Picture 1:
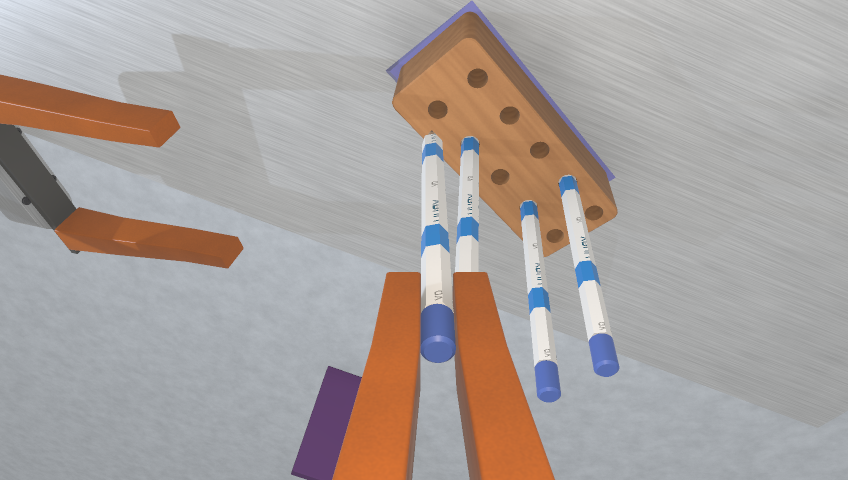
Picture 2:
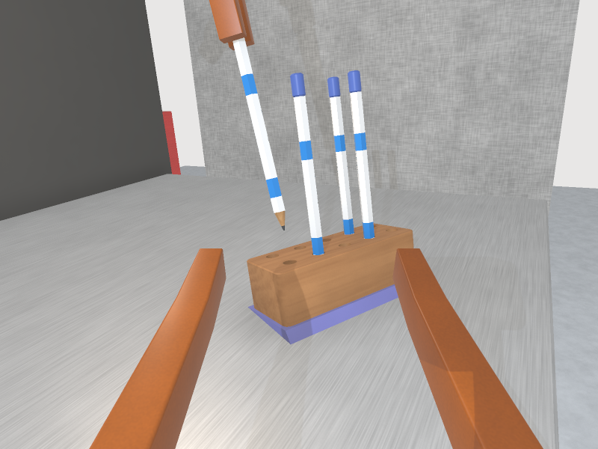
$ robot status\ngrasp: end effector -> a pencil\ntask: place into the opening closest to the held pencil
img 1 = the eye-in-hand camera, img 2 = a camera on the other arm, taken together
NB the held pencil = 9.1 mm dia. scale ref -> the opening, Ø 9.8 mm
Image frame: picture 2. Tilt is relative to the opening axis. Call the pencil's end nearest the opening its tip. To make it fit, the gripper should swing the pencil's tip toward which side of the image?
Left

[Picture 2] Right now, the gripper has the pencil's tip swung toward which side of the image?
Right

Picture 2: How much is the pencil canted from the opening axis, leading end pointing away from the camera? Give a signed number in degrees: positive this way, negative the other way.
-5

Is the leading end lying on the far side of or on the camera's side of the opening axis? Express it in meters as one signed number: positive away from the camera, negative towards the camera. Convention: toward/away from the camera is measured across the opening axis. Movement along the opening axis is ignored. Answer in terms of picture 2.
-0.001

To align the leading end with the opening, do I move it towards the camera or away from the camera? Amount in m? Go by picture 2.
away, 0.001 m
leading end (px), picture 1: (431, 131)
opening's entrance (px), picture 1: (437, 109)
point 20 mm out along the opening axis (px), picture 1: (435, 128)
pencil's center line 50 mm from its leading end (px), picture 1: (433, 178)
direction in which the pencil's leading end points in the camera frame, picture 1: [0.00, -0.52, 0.85]
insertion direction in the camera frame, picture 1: [0.07, -0.61, 0.79]
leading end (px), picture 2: (284, 230)
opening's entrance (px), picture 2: (289, 262)
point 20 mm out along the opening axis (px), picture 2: (286, 234)
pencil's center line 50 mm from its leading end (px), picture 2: (267, 158)
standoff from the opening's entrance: 0.024 m
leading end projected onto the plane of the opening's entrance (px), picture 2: (288, 263)
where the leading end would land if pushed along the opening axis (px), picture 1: (434, 108)

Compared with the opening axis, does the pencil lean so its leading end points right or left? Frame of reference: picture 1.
left

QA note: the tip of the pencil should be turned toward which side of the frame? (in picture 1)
Right

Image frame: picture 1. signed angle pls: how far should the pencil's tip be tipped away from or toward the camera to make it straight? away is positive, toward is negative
-7°

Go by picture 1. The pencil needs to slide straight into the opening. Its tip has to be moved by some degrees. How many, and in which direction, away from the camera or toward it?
7 degrees, toward the camera.
